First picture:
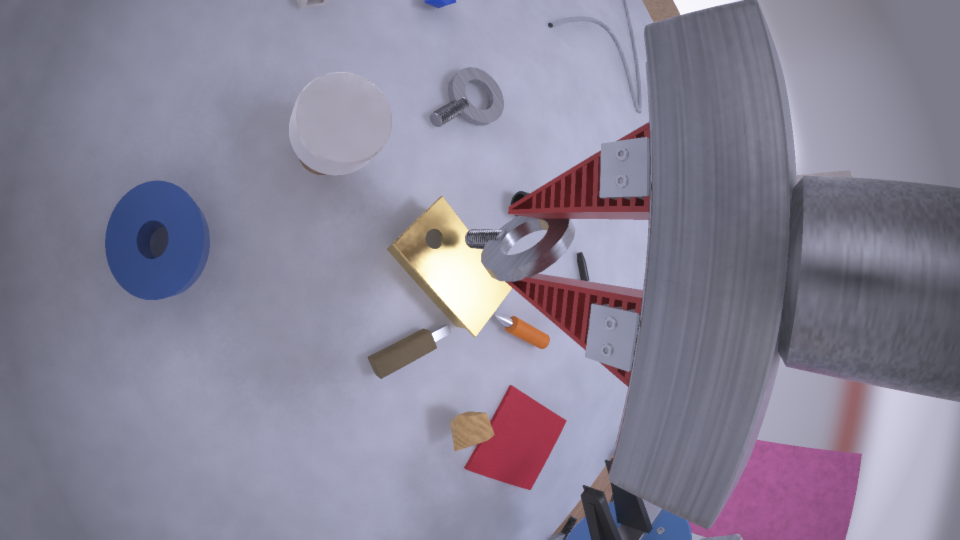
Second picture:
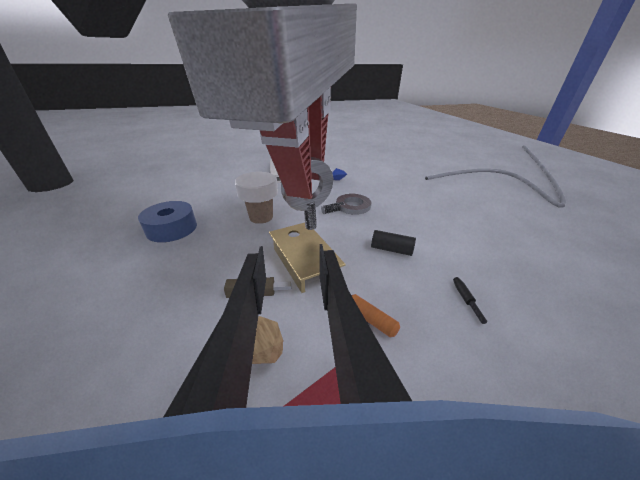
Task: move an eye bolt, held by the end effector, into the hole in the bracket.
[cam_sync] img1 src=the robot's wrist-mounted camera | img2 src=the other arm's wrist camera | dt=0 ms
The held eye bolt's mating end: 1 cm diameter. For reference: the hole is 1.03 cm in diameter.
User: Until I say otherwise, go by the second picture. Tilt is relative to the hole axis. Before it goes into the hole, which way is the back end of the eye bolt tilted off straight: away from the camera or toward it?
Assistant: The back end is tilted 6° toward the camera.
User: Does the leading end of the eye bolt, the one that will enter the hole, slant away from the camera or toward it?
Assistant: away
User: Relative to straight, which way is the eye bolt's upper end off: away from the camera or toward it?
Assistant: Its upper end is off toward the camera.
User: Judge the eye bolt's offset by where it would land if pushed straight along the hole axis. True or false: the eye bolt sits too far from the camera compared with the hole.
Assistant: False
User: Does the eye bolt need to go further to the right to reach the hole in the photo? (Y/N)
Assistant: N
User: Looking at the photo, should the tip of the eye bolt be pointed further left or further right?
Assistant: It should be pointed further left.
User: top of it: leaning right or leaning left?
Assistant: left
